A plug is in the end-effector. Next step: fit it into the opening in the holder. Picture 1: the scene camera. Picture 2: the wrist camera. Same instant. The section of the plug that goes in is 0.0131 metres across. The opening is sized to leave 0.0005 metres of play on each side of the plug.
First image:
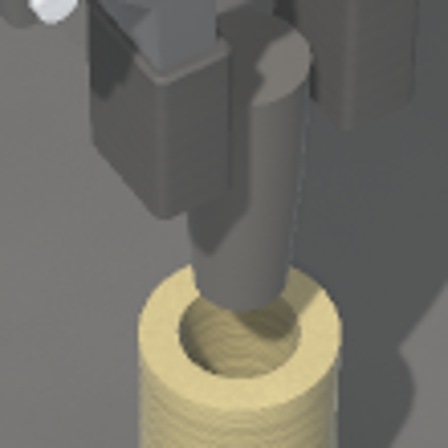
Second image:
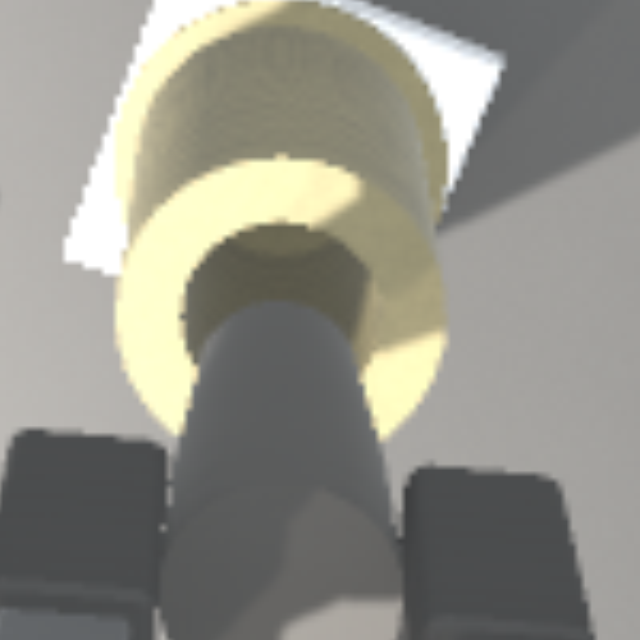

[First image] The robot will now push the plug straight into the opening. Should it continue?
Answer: Yes. It's lined up and straight, so push it straight in.
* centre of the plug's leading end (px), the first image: (240, 275)
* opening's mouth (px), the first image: (239, 331)
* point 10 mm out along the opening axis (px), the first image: (240, 274)
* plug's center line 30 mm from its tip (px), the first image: (243, 89)
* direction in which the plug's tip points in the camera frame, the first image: [0.05, 0.63, 0.78]
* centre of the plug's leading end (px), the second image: (278, 376)
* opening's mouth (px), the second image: (281, 318)
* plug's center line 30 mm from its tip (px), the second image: (280, 563)
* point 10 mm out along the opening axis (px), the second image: (282, 370)
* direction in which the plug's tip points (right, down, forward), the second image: [-0.06, -0.46, 0.89]
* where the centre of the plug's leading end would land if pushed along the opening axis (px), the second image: (277, 323)
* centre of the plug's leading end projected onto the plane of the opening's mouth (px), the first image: (239, 334)
